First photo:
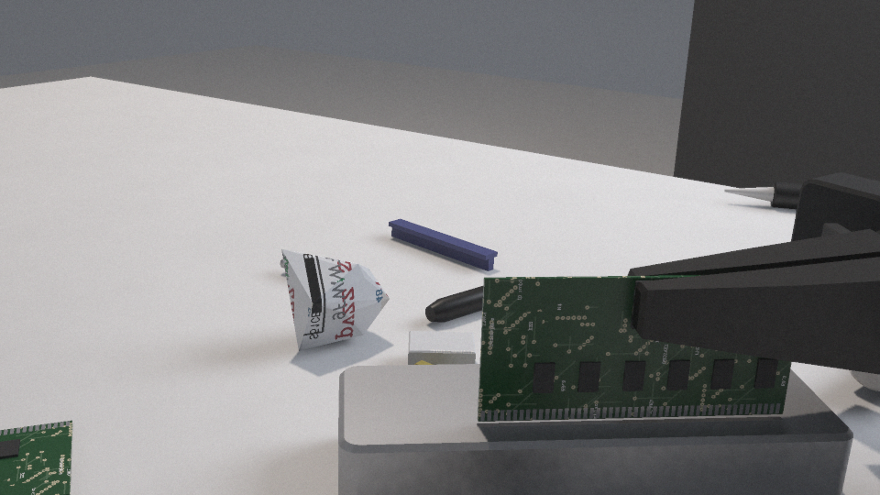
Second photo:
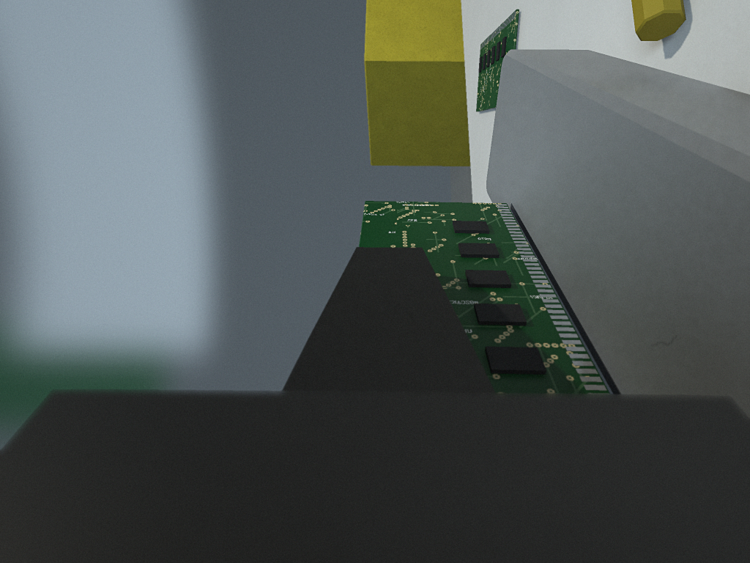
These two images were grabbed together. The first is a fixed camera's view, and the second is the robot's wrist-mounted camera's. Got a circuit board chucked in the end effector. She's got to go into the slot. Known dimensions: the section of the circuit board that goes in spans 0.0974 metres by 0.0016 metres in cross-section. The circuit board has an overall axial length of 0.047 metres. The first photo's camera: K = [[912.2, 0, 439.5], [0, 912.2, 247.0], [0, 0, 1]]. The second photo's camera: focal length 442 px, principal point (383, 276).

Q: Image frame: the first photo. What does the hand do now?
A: It's lined up and straight, so push it straight in.
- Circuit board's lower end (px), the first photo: (632, 417)
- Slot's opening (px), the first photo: (632, 421)
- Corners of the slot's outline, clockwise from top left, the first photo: (483, 423), (774, 416), (776, 419), (484, 426)
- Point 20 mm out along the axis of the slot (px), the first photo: (638, 363)
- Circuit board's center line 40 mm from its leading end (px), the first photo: (645, 298)
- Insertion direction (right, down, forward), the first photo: [-0.03, 0.94, 0.33]
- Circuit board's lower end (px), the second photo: (550, 287)
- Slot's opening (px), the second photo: (557, 287)
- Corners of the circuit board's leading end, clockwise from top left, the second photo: (508, 206), (644, 455), (641, 462), (508, 210)
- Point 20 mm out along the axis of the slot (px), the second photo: (473, 287)
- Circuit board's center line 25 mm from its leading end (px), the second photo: (445, 285)
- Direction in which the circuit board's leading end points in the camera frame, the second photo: [1.00, 0.02, -0.01]
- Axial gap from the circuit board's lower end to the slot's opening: 1.5 mm
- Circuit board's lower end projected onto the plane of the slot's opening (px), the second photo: (557, 287)
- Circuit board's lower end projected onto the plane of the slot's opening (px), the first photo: (631, 421)
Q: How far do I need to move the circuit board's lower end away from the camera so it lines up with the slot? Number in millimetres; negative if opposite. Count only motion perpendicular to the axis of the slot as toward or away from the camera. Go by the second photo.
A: 0.0
